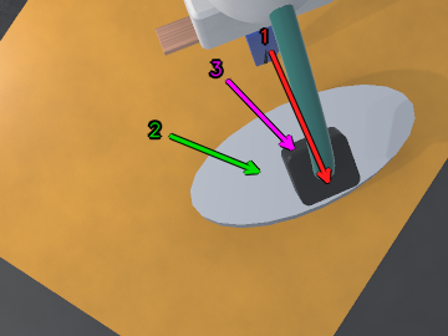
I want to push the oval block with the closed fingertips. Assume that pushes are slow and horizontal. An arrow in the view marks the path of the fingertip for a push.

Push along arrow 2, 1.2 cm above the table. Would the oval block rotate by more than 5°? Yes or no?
Yes

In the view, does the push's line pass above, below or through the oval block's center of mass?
Below it

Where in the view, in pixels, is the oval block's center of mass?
[302, 158]

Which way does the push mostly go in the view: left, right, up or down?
right
